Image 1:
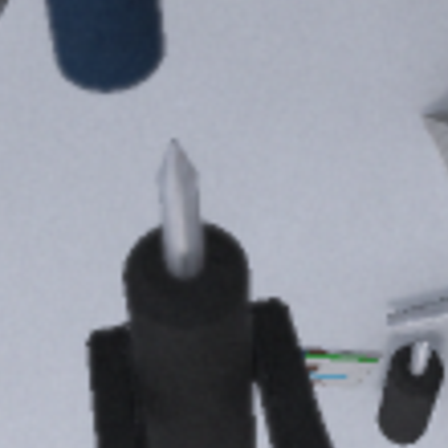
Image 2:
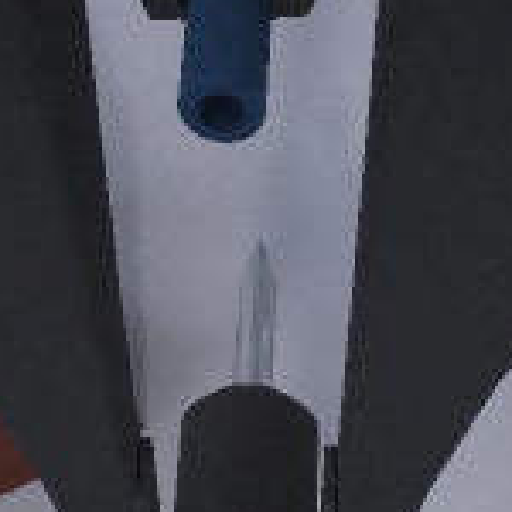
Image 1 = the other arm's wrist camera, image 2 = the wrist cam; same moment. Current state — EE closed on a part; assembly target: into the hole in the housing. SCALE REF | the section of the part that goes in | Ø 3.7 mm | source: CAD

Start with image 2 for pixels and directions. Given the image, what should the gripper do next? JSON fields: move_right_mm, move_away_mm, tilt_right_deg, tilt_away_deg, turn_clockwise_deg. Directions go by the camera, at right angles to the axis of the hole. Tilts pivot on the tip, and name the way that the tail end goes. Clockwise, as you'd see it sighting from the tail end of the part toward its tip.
{"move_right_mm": -4.7, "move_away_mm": -1.3, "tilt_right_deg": 0, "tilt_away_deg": 0, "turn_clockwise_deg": 0}
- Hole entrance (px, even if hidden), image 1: (110, 52)
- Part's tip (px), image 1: (173, 140)
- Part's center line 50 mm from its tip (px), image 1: (199, 411)
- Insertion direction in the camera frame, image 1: [-0.04, -0.68, -0.73]
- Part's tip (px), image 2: (260, 242)
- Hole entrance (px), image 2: (221, 112)
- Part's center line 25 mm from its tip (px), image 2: (248, 460)
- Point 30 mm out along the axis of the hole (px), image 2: (203, 354)
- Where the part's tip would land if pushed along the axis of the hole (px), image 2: (267, 127)
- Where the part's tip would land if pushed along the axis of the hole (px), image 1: (163, 28)
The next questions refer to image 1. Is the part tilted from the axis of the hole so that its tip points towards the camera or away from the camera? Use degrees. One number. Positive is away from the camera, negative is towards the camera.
0
